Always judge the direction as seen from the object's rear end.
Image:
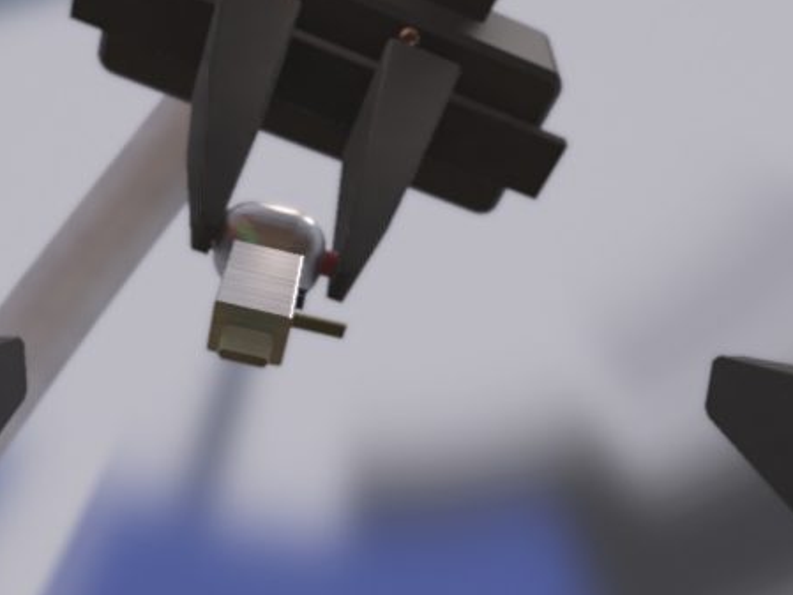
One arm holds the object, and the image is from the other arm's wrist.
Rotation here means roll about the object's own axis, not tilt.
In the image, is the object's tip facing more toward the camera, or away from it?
Toward

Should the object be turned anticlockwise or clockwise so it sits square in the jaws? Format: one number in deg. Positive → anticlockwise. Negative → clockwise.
7

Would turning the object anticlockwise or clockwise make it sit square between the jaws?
Anticlockwise
